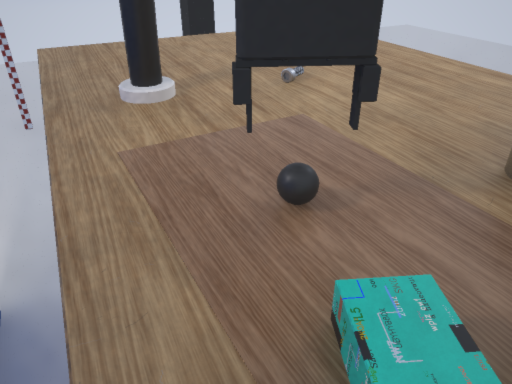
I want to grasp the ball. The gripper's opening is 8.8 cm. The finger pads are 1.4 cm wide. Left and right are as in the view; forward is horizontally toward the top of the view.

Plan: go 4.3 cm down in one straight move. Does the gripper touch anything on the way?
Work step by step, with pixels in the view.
Path of the gripper's tip: [301, 128] to [299, 171]
Height above the table: 7.4 cm to 3.1 cm
Nothing is in the way.
Answer: No.
